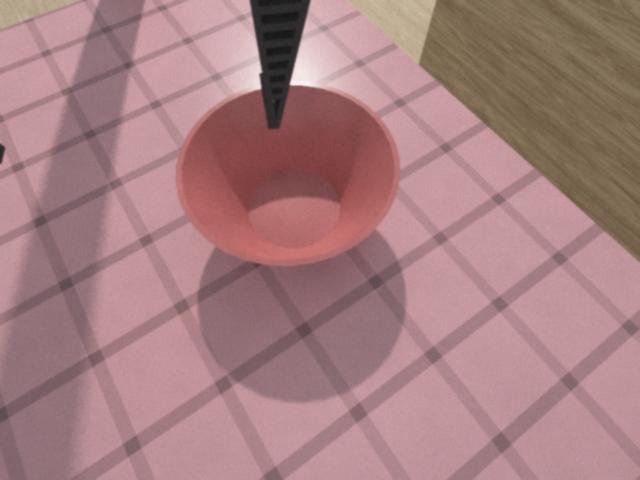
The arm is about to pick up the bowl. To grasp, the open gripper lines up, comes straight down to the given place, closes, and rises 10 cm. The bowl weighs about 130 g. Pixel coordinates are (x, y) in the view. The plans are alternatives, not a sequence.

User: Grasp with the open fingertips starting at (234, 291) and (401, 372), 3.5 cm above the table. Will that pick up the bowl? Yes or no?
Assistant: No

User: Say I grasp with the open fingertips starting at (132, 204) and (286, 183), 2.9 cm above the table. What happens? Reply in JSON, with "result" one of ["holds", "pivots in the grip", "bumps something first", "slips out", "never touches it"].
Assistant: {"result": "pivots in the grip"}
